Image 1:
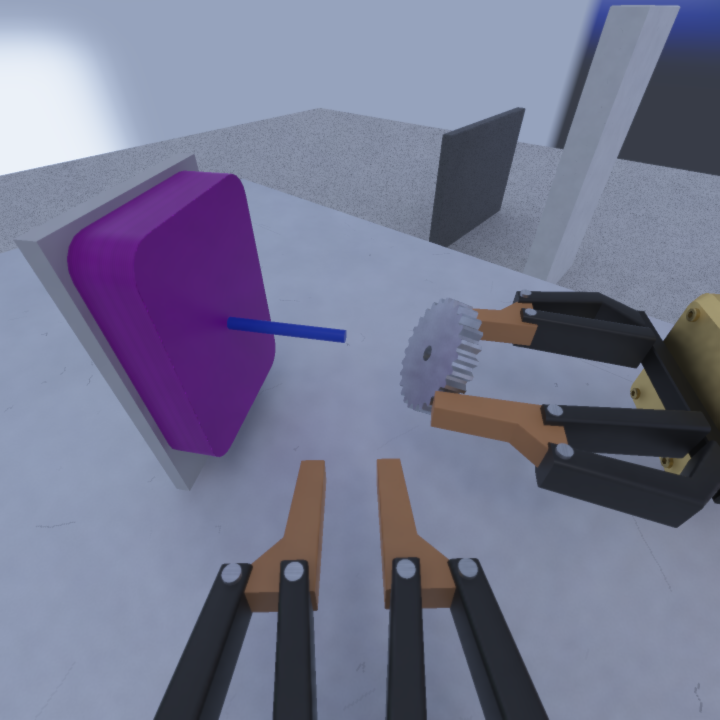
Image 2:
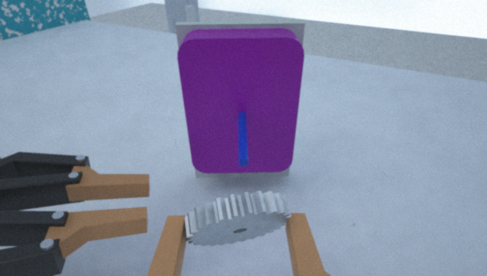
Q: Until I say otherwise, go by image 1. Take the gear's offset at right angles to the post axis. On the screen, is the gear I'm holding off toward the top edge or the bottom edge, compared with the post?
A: bottom
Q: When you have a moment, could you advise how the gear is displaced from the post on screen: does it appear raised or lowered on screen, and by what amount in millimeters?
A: Lowered, 3 mm
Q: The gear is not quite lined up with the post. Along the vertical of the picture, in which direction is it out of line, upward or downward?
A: Downward
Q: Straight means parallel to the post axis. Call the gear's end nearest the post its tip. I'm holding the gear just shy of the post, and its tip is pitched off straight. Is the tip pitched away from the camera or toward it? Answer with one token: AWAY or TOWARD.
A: TOWARD
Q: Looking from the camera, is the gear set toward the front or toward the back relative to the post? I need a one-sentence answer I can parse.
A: It is set toward the front.
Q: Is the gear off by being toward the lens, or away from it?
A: Toward the lens, 3 mm.
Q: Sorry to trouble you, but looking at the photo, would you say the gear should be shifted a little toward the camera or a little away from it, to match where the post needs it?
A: away
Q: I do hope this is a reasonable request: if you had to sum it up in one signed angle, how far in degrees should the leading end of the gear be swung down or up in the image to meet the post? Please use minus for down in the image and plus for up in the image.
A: -10.7°
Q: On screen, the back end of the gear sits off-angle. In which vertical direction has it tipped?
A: Down
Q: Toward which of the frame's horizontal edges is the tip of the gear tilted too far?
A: Toward the top edge
